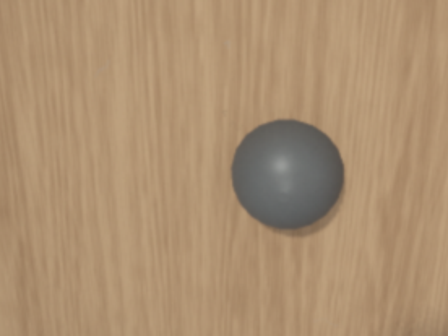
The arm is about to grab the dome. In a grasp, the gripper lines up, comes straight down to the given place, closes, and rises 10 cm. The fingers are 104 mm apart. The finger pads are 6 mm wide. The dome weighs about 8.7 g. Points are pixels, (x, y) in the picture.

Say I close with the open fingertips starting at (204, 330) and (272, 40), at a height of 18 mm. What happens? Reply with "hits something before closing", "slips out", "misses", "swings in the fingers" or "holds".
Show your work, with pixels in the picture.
Way in: clear.
Between the pads: nothing. They close 2 mm short of it.
Answer: misses
